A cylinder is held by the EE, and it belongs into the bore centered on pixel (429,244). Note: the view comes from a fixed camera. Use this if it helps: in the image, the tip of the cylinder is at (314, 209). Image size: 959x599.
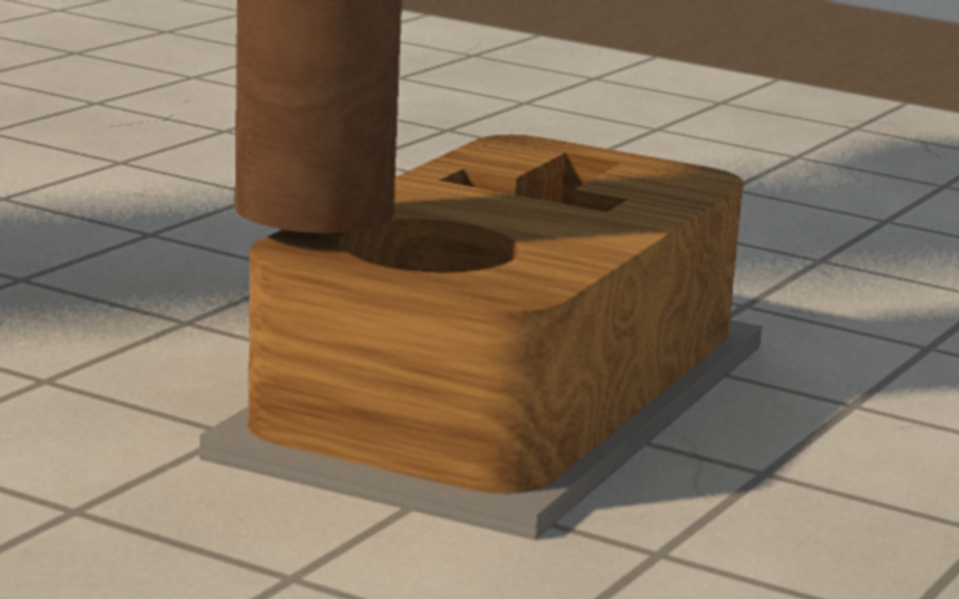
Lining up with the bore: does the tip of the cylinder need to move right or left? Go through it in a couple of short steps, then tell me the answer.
Lower end at (314, 209), bore at (429, 244)
Gap along the axis ≈ 2.8 mm
Pushed straight in, it lands at (314, 230)
Its miss has a component of 116.0 px left
Scale that way ≈ 7.99 px/mm
Offset = 116.0 / 7.99 = 14.5 mm
=> right
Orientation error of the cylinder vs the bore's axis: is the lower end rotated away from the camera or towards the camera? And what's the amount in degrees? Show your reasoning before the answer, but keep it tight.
Lower end at (314, 209)
20 mm back along its center line: (318, 51)
If it were straight, that would be at (318, 51)
The difference has a component of 0.0 px towards the camera
At about 1.8 px/mm, that's 0.0 / 1.8 = 0.0 mm
Its back end leans asin(0.0 / 20) = 0° that way
=> 0 degrees
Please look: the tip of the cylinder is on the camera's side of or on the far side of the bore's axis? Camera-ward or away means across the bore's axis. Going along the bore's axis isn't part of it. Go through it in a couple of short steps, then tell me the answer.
Lower end at (314, 209), bore at (429, 244)
Gap along the axis ≈ 2.8 mm
Pushed straight in, it lands at (314, 230)
Its miss has a component of 9.1 px away from the camera
Scale that way ≈ 2.33 px/mm
Offset = 9.1 / 2.33 = 3.9 mm
=> far side
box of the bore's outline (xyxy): [340, 219, 519, 272]
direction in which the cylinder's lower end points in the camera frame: [-0.08, 0.92, 0.38]
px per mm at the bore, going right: 8.0
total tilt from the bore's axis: 0 degrees
